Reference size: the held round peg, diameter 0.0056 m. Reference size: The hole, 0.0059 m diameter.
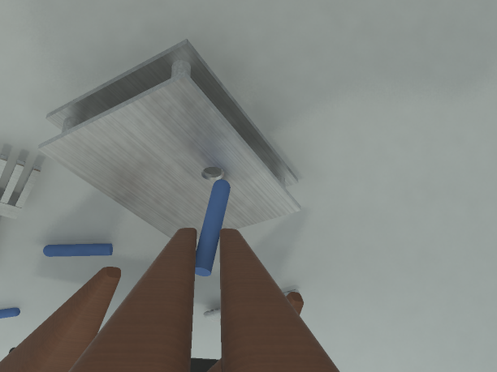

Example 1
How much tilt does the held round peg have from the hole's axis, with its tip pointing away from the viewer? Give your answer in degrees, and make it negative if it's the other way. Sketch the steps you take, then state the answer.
If it were straight, the held round peg would be seen about 55° from end-on
It's seen about 55° from end-on
Its tail end leans 55 - 55 = 0°
So: 0
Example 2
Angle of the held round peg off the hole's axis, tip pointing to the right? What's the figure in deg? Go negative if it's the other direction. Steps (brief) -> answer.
Tip at (223, 181)
30 mm back along its center line: (202, 266)
If it were straight, that would be at (223, 268)
The difference has a component of 20.8 px to the left
At about 3.56 px/mm, that's 20.8 / 3.56 = 5.8 mm
Its tail end leans asin(5.8 / 30) = 11° that way, so its tip points to the right
So: 11
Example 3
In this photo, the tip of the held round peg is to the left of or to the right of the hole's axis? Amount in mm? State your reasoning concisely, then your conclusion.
Tip at (223, 181), hole at (212, 173)
Gap along the axis ≈ 1.1 mm
Pushed straight in, it lands at (223, 178)
Its miss has a component of 10.4 px to the right
Scale that way ≈ 3.2 px/mm
Offset = 10.4 / 3.2 = 3.2 mm
So: right, 3.2 mm
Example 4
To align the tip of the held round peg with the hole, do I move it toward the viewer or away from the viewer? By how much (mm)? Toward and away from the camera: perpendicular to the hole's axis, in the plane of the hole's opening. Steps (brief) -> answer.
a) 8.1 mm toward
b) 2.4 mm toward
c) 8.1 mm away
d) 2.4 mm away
Tip at (223, 181), hole at (212, 173)
Gap along the axis ≈ 1.1 mm
Pushed straight in, it lands at (223, 178)
Its miss has a component of 4.5 px away from the viewer
Scale that way ≈ 1.89 px/mm
Offset = 4.5 / 1.89 = 2.4 mm
So: b
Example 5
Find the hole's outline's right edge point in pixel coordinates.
(222, 173)
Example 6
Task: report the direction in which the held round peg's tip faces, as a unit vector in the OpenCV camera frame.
[0.20, -0.84, 0.50]
